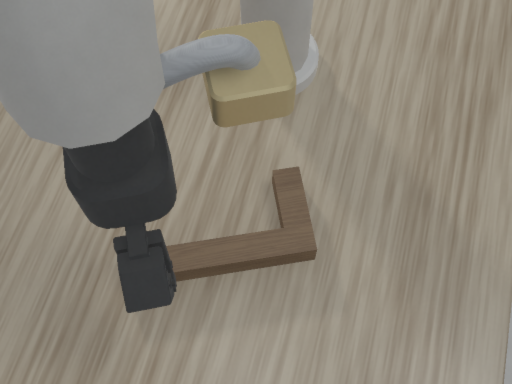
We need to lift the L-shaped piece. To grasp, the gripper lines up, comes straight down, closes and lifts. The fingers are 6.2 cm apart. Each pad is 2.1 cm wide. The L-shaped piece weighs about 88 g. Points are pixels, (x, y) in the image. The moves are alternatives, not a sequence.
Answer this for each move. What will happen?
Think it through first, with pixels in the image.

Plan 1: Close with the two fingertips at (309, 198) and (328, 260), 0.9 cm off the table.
Way in: a finger hits the L-shaped piece at (296, 185).
Answer: A finger hits the L-shaped piece on the way in.

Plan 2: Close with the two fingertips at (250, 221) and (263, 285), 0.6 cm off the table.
Way in: clear.
The fingers overlap it by 2.0 cm from their tips.
Width at the pads: 2.4 cm
Once gripped, the pads press on it head-on.
Weight: about 88 g
Center of mass: (238, 242), 1.8 cm horizontally from the middle of where it's gripped
The pads can hold that.
Answer: It's held firmly, and lifts cleanly.

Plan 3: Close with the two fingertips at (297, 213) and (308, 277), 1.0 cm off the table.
Way in: a finger hits the L-shaped piece at (284, 199).
Answer: A finger hits the L-shaped piece on the way in.

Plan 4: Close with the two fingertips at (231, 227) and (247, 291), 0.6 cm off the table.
Way in: clear.
The fingers overlap it by 2.0 cm from their tips.
Width at the pads: 2.6 cm
Once gripped, the pads press on it head-on.
Weight: about 88 g
Center of mass: (238, 242), 1.0 cm horizontally from the middle of where it's gripped
The pads can hold that.
Answer: It's held firmly, and lifts cleanly.

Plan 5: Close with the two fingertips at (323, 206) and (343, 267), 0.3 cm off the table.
Way in: clear.
Between the pads: nothing. They close 0.7 cm to the side of it.
Answer: The fingers miss it, and close on air.

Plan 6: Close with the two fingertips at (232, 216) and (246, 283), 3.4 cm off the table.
Way in: clear.
Between the pads: nothing. They close 0.7 cm short of it.
Answer: The fingers miss it, and close on air.
